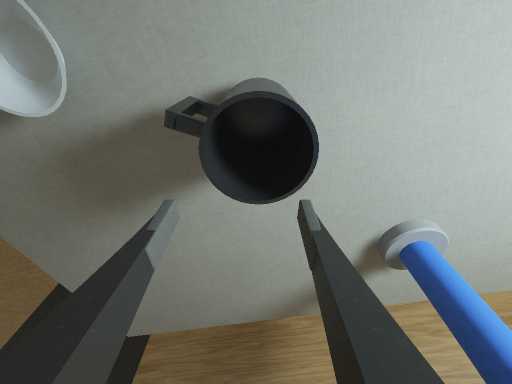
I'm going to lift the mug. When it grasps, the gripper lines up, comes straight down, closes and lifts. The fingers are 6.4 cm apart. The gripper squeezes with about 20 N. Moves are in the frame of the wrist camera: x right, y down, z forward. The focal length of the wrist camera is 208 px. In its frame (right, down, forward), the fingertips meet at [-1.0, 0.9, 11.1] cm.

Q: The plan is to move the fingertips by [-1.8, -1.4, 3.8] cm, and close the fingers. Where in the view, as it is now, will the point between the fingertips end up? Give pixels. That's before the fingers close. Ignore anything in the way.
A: [218, 184]

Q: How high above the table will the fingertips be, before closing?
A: 9.9 cm

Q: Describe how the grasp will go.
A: The fingers miss it, and close on air.
